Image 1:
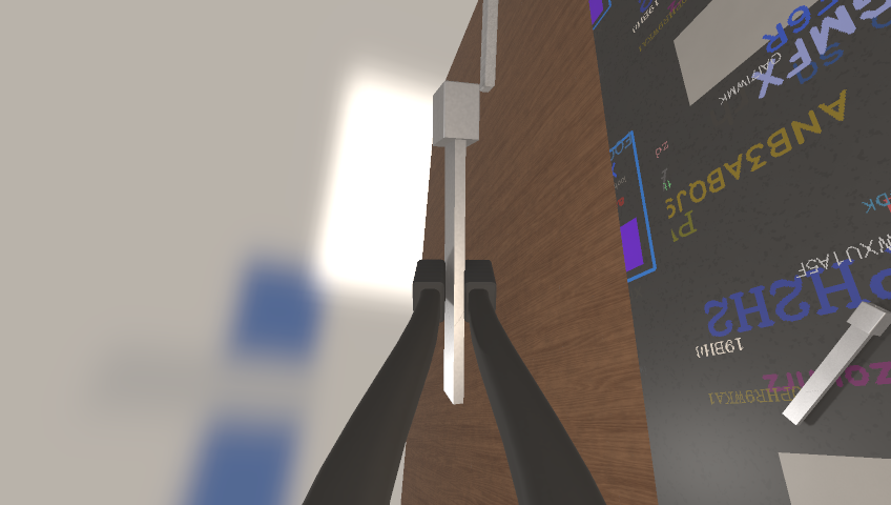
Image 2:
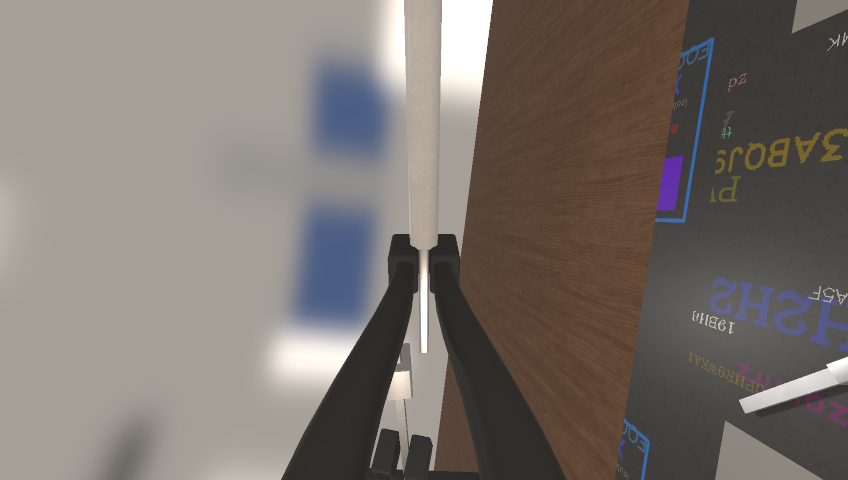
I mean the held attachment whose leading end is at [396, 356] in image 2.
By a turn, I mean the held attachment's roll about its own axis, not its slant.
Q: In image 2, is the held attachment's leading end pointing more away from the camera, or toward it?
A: Toward
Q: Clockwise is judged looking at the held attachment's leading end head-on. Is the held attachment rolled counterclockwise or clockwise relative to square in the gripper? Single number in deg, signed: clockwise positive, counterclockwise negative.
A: -17
